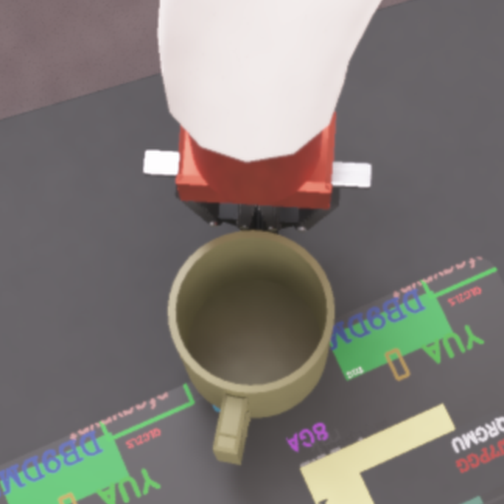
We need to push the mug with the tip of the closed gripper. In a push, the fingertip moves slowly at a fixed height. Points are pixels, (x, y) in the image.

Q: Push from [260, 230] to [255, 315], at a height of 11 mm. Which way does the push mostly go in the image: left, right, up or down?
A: down

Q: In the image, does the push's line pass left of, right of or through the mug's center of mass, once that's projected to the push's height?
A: Through it

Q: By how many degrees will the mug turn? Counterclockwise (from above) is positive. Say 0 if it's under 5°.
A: 0
